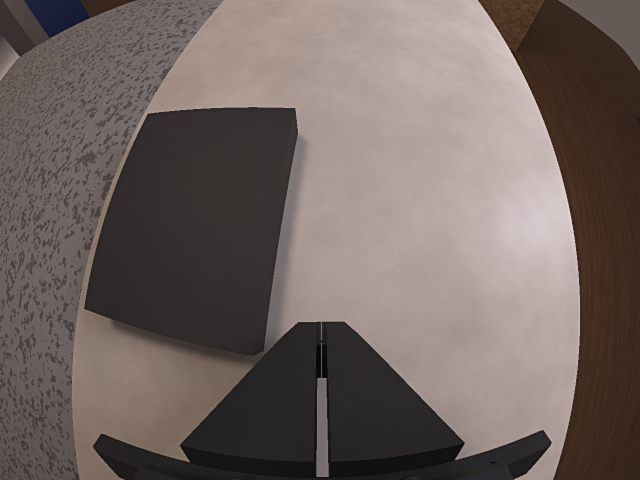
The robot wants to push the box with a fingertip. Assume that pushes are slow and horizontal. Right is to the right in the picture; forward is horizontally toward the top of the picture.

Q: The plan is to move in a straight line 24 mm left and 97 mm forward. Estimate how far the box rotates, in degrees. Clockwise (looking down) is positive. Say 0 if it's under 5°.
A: -12
